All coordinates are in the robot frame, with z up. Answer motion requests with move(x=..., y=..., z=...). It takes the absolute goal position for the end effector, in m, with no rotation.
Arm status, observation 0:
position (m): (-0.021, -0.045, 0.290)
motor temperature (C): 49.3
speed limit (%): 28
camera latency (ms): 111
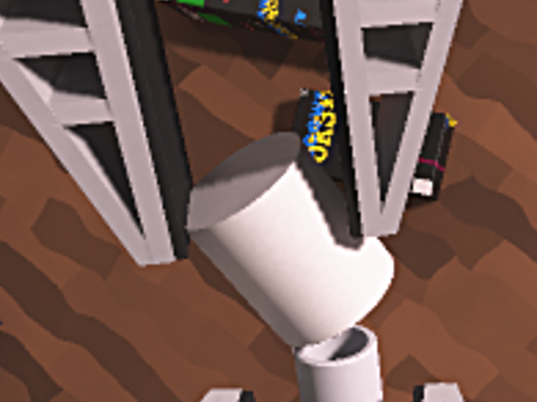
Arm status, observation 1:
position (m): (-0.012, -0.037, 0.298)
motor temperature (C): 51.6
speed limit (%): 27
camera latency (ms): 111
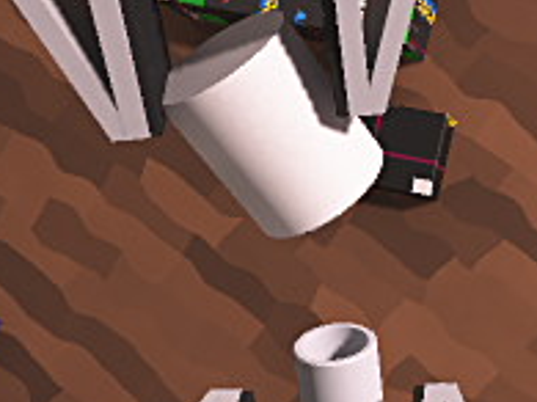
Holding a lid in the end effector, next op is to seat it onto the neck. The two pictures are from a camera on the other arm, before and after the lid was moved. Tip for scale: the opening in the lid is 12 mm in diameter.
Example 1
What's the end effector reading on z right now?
0.298
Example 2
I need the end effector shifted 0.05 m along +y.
move(x=-0.012, y=0.013, z=0.298)
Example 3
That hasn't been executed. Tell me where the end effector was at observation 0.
(-0.021, -0.045, 0.290)
